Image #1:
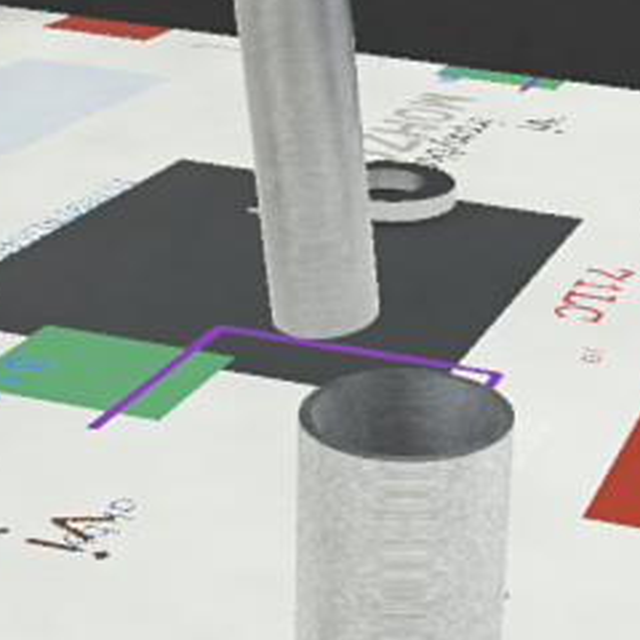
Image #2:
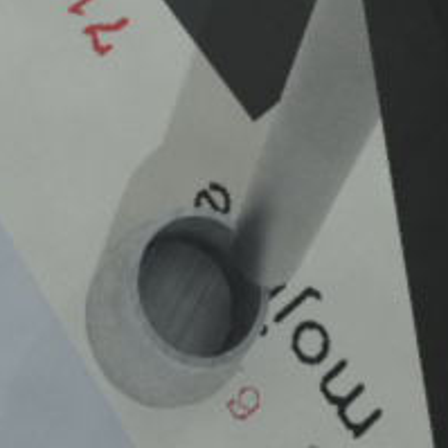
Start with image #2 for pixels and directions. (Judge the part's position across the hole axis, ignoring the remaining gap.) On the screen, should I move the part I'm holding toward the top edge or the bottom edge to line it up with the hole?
bottom

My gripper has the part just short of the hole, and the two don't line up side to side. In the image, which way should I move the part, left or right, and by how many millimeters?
Left, 9 mm

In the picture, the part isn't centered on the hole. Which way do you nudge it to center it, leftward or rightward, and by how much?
Leftward, 9 mm

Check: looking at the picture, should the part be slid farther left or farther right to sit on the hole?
Farther left

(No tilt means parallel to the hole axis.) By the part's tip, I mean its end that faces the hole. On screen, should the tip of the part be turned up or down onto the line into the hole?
up

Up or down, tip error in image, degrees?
Down 8°
